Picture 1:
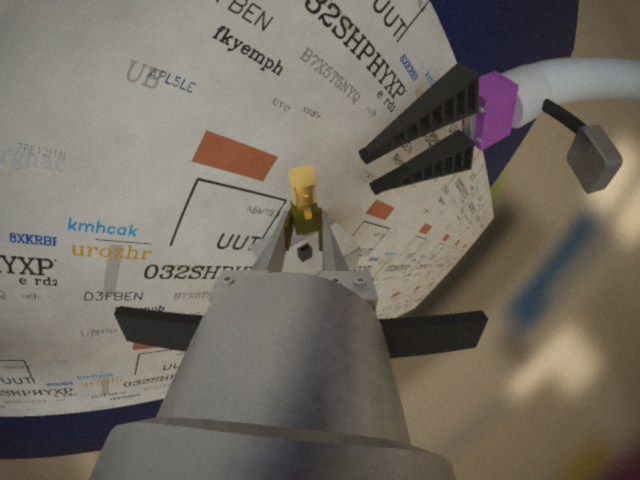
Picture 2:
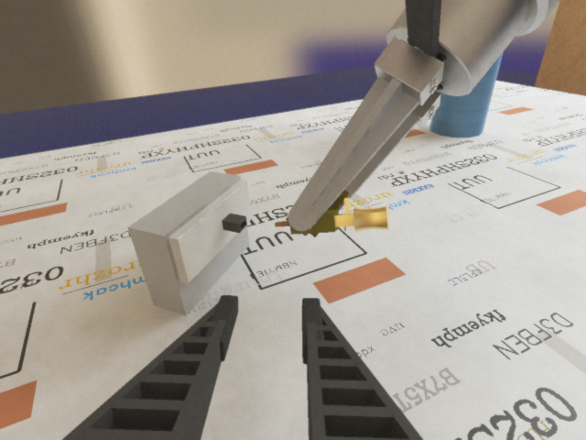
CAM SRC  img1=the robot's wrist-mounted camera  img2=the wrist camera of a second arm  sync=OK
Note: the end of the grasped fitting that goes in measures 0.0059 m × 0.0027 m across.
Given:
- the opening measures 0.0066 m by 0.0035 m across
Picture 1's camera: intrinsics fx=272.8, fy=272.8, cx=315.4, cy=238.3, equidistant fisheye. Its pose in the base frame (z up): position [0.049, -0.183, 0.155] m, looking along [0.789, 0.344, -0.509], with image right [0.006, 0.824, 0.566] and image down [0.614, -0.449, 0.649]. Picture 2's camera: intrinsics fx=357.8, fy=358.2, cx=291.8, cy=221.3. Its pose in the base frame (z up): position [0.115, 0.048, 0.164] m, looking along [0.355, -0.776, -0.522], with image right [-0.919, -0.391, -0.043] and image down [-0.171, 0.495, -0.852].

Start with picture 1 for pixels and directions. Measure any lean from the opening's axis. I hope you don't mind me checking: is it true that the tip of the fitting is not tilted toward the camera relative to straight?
Yes
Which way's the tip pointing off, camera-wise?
Away from the camera.
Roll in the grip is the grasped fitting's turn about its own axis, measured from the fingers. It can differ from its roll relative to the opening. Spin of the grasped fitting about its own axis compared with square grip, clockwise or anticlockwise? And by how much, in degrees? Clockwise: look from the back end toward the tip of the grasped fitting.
Can't tell exactly from this view: somewhere between 5° clockwise and 28° anticlockwise. I'd look again from closer, or from another side.
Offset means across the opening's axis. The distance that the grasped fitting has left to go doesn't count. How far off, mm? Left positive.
-1.9 mm
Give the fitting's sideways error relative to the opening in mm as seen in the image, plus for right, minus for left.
+1.9 mm
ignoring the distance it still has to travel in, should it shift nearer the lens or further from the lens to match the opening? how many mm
further from the lens, 4.5 mm
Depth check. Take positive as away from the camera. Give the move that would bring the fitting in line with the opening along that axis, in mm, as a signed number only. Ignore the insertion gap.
+4.5
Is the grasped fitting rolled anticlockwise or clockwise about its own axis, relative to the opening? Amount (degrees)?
Hard to tell from this view: probably between 26° clockwise and 6° anticlockwise. I'd look again from closer, or from another side.
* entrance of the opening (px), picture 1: [304, 248]
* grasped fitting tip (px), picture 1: [306, 233]
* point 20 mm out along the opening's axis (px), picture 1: [303, 232]
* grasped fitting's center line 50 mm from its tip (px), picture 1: [303, 194]
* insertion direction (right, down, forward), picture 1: [0.01, 0.61, 0.79]
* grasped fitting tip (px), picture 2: [276, 224]
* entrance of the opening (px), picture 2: [243, 224]
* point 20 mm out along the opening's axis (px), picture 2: [270, 230]
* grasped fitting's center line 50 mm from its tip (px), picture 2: [357, 219]
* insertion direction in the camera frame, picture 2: [-0.92, -0.17, 0.35]
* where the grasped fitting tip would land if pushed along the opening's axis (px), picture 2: [242, 217]
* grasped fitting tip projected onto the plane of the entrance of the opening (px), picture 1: [307, 252]
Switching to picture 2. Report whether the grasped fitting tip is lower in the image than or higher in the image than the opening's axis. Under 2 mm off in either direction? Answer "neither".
higher
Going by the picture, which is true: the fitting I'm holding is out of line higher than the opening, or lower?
higher
